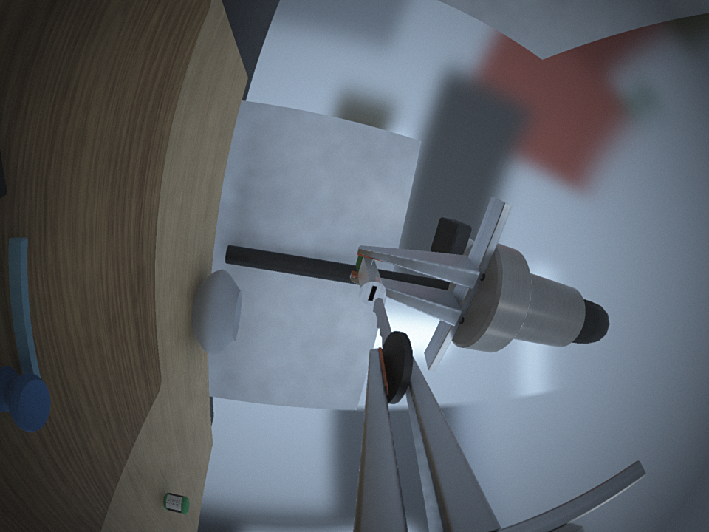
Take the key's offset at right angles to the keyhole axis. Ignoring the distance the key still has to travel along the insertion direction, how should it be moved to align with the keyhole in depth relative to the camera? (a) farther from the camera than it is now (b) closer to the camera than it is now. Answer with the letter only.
a
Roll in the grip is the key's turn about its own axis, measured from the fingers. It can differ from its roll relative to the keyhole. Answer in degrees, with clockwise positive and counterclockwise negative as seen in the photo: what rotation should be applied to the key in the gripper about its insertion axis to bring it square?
-21°
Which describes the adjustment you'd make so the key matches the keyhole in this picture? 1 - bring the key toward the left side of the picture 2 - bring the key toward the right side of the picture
1
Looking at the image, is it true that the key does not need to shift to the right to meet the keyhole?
Yes
